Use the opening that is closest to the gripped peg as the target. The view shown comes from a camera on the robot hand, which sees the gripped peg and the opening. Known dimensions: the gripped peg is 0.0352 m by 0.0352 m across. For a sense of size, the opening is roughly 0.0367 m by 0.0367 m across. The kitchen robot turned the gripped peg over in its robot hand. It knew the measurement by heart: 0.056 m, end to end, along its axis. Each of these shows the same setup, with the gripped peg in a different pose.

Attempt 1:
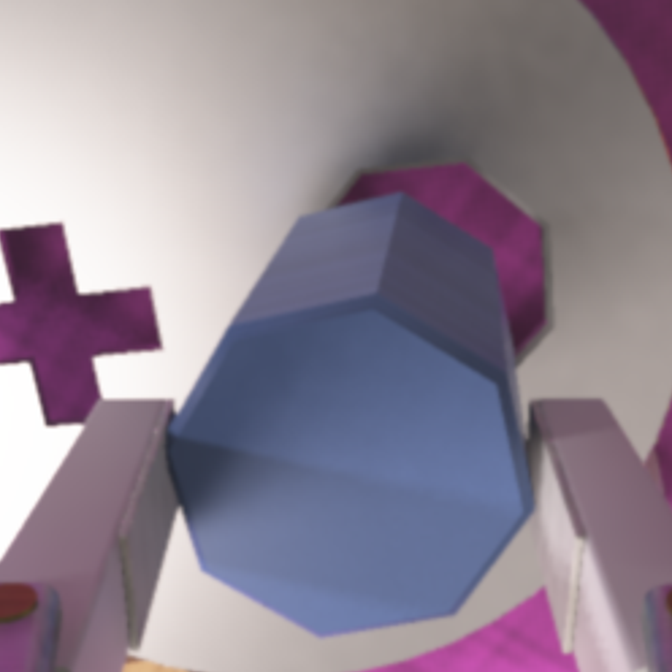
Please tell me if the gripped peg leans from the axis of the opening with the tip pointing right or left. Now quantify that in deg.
3 degrees right
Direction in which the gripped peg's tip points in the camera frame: [0.09, -0.39, 0.92]
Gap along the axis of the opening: 13 mm

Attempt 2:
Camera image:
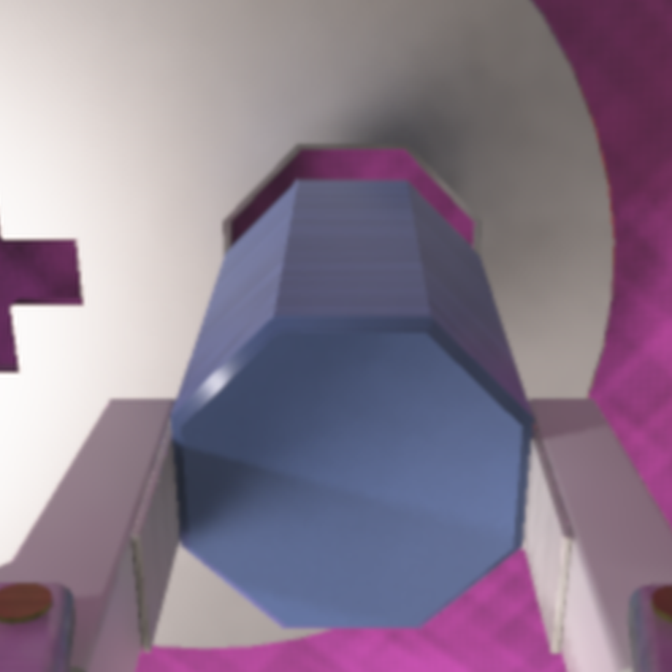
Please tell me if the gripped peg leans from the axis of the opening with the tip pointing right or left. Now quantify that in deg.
0 degrees
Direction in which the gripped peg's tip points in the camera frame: [0.01, -0.45, 0.89]
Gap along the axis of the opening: 13 mm

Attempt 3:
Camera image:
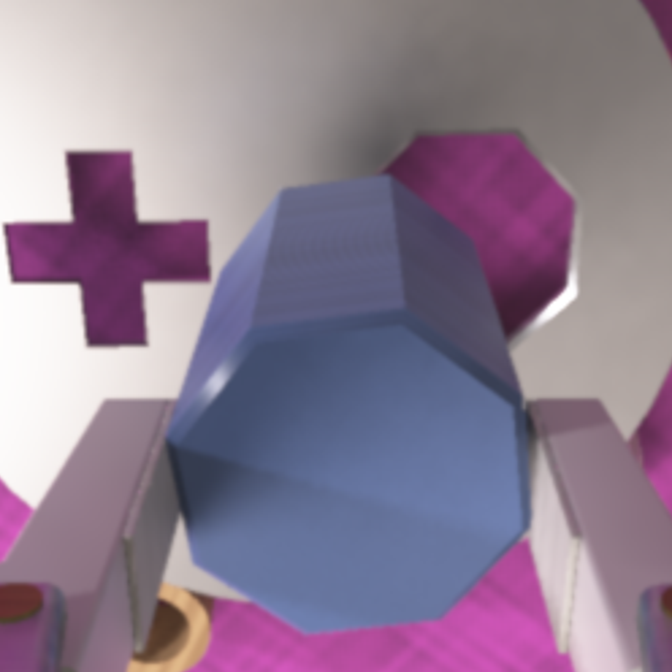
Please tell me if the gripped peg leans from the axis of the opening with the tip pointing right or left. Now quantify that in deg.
2 degrees right
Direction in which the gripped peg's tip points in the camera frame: [0.01, -0.45, 0.89]
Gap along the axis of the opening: 28 mm

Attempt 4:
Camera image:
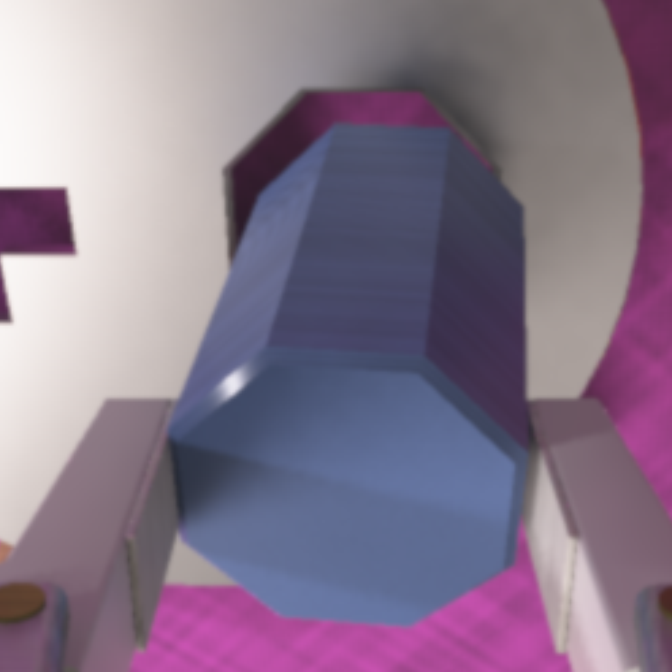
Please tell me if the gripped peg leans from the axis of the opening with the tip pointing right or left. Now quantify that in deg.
6 degrees right
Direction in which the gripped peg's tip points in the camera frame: [0.12, -0.61, 0.78]
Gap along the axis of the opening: 7 mm

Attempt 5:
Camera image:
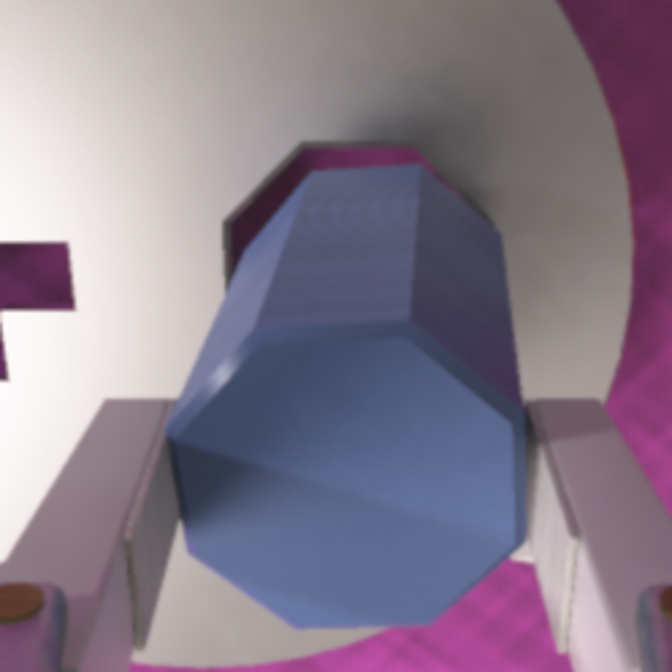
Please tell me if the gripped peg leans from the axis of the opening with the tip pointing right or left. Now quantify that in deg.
4 degrees right
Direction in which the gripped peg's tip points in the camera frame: [0.08, -0.49, 0.87]
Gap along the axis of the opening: 5 mm

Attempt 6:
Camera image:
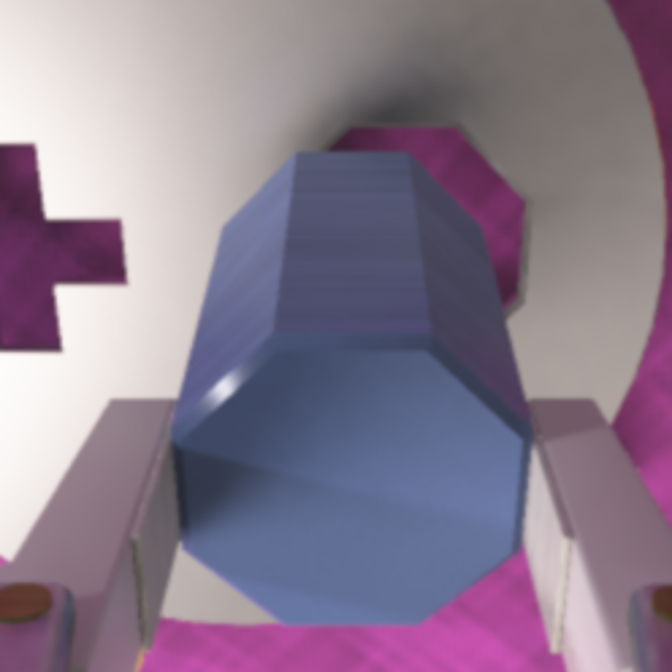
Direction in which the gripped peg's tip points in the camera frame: [0.01, -0.54, 0.84]
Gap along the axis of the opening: 13 mm

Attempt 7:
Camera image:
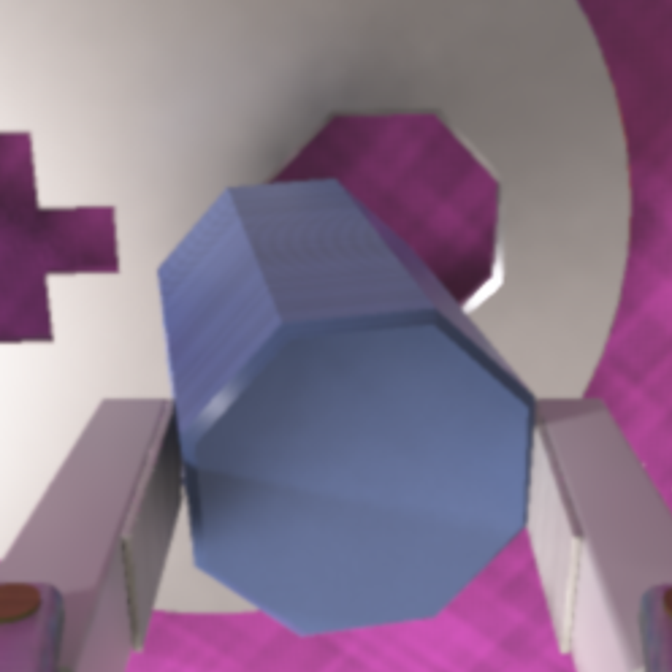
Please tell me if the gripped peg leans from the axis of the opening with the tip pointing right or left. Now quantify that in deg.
6 degrees left
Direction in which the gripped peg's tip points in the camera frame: [-0.18, -0.44, 0.88]
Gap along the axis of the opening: 21 mm

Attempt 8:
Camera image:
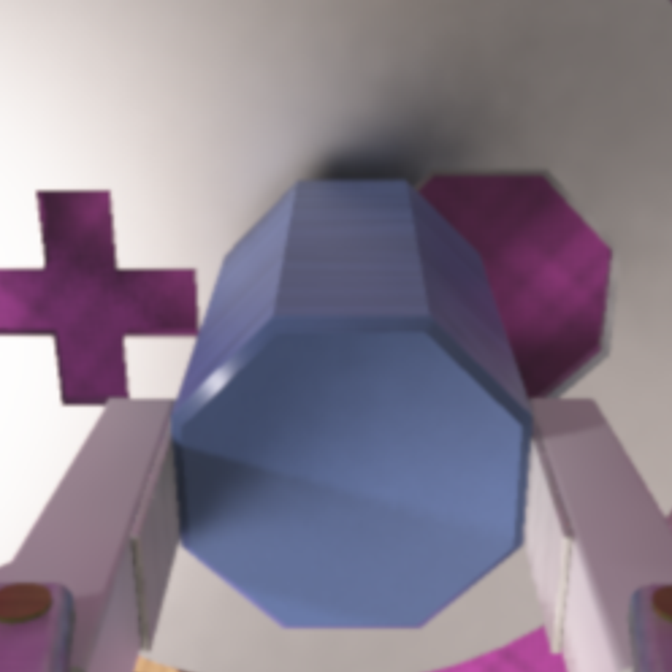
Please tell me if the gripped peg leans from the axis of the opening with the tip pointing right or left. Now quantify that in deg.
0 degrees
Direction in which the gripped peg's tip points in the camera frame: [0.01, -0.45, 0.89]
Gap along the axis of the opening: 4 mm
